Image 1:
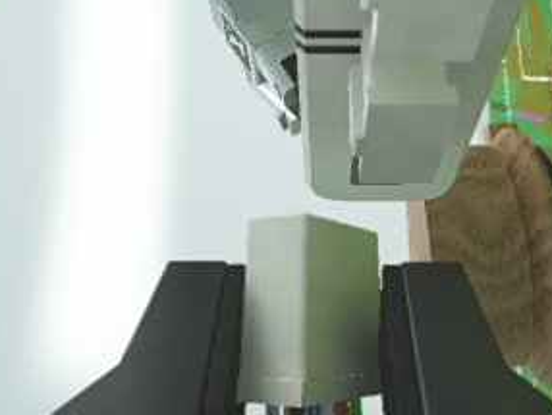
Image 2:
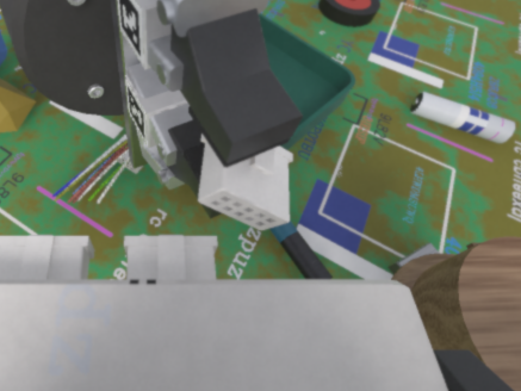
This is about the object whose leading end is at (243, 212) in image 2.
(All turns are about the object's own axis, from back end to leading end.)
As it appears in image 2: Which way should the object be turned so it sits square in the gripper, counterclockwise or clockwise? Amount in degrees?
Counterclockwise, 31 degrees
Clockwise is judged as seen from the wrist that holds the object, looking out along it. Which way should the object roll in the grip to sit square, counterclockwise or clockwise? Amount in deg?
Clockwise, 31 degrees
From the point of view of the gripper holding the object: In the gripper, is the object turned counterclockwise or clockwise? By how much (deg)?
Counterclockwise, 31 degrees
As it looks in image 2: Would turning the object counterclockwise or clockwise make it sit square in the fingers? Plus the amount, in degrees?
Counterclockwise, 31 degrees
